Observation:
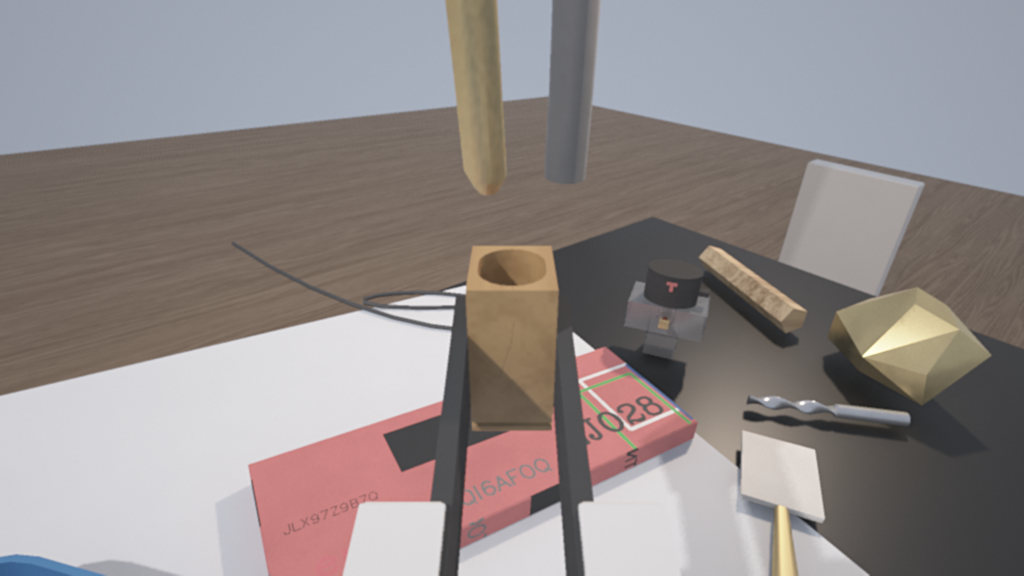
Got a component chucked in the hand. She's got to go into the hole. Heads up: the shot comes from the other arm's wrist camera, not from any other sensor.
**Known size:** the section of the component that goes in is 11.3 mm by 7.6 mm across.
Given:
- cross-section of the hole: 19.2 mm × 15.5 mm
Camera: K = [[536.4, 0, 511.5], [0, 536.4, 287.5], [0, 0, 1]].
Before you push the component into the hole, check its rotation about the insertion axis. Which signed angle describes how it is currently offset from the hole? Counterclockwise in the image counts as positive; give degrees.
+30°
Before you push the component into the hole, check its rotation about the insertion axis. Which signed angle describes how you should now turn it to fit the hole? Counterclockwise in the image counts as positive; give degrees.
-30°
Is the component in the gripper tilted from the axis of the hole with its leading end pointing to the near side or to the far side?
far side
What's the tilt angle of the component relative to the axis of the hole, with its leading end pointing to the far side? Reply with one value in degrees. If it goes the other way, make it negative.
13
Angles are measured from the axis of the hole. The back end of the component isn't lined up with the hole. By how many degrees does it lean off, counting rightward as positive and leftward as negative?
-3°
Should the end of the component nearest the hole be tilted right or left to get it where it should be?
left
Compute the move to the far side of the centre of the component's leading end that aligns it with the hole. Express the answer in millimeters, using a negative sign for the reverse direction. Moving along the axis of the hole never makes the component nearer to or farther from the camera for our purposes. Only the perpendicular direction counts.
-5.9
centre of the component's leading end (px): [486, 187]
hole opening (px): [511, 266]
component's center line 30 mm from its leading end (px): [474, 46]
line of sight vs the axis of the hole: 64°
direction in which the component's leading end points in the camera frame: [0.04, 0.75, 0.66]
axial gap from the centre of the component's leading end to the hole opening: 16.6 mm
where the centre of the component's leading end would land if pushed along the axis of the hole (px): [488, 255]
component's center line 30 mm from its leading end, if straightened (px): [483, 39]
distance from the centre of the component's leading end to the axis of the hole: 8.1 mm
